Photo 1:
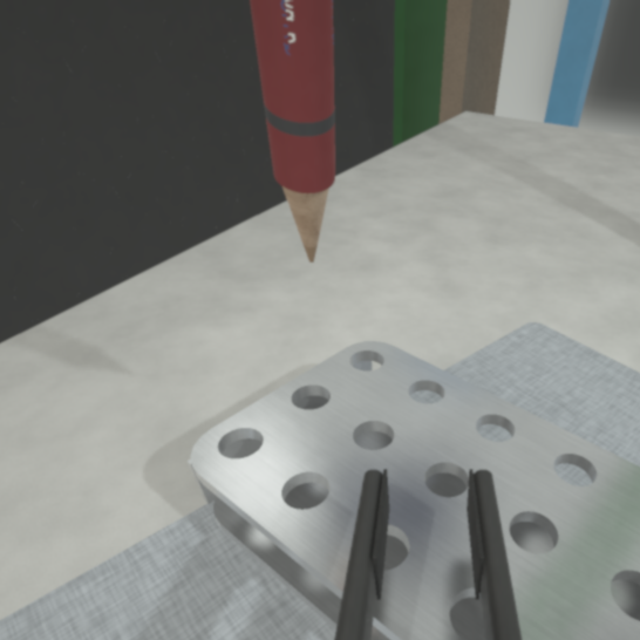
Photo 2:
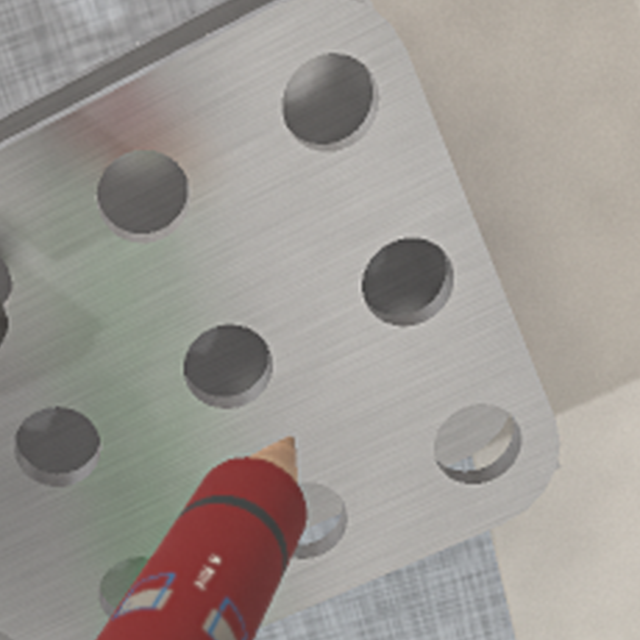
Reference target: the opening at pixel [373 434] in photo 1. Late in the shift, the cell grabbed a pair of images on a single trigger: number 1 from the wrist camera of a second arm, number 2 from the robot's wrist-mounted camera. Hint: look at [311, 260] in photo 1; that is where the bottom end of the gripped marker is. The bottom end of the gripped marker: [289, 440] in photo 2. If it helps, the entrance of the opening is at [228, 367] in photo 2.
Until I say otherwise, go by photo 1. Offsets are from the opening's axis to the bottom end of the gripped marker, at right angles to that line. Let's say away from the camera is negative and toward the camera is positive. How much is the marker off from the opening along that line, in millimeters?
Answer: +4.2 mm
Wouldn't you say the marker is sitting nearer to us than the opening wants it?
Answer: Yes
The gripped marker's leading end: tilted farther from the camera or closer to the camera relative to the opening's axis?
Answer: Farther
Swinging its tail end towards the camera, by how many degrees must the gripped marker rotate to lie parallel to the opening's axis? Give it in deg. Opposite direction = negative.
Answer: -18
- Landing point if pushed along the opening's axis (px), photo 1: [332, 444]
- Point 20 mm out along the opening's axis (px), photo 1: [372, 403]
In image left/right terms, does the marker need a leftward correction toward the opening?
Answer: No
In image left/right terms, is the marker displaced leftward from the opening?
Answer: Yes
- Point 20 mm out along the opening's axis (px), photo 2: [236, 399]
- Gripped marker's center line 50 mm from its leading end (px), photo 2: [220, 564]
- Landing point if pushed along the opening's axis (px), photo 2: [239, 281]
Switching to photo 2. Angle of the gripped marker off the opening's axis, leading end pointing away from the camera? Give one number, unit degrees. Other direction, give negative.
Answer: 8
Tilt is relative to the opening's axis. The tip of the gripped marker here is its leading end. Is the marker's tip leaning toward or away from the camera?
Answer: It's leaning away from the camera.
